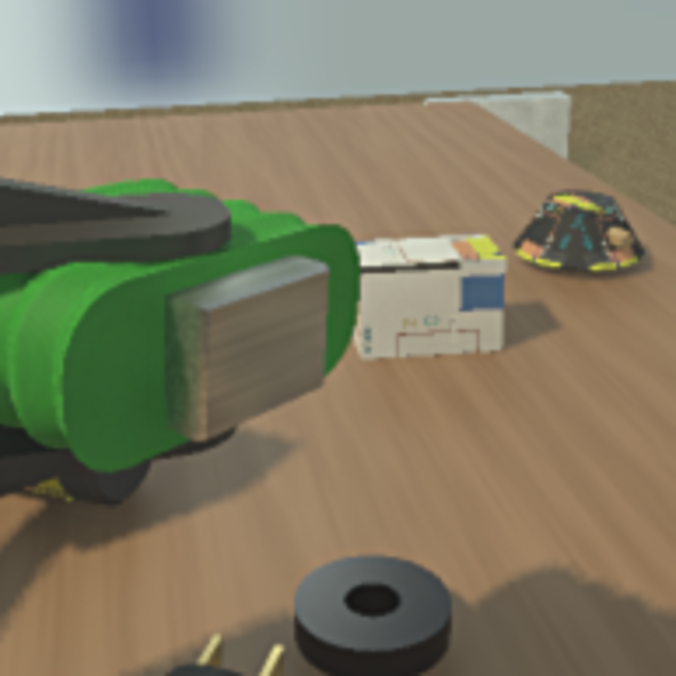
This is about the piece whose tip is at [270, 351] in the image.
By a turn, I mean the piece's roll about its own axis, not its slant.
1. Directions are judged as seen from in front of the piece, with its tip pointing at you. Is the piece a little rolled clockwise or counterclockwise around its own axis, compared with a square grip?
clockwise
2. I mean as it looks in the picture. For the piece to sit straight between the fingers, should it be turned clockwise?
no
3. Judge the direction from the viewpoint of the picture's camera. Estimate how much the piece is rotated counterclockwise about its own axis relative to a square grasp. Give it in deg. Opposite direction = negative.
-3
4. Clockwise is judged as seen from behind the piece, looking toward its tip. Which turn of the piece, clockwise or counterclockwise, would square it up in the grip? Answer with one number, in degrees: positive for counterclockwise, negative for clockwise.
-3
